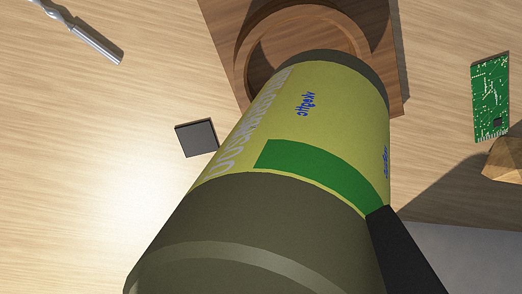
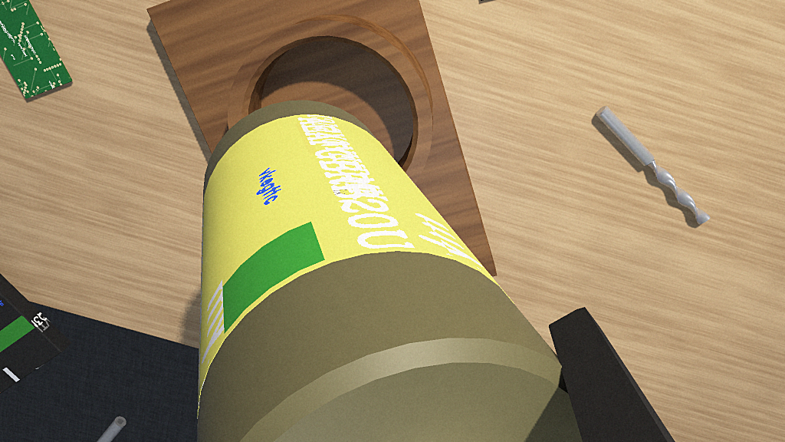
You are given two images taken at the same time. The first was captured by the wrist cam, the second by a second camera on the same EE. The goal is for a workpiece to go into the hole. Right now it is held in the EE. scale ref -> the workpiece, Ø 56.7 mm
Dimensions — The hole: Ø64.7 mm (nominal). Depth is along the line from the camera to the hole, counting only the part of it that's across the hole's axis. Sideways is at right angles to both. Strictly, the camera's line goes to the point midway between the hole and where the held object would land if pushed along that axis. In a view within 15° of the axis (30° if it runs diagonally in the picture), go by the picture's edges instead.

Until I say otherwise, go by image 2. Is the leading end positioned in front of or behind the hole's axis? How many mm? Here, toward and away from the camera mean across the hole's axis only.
Behind, 4.9 mm
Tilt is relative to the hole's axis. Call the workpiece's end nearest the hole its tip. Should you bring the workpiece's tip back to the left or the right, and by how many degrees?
The right, 17°
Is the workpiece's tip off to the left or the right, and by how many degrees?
The left, 17°
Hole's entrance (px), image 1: (303, 76)
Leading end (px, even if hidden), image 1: (324, 109)
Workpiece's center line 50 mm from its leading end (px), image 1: (304, 167)
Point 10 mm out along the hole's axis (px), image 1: (306, 83)
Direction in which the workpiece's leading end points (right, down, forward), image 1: [0.27, -0.49, 0.83]
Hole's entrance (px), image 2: (329, 128)
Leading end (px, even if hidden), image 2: (299, 189)
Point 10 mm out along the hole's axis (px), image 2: (324, 135)
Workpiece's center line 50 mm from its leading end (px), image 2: (327, 267)
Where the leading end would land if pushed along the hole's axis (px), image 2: (328, 141)
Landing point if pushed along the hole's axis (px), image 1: (305, 67)
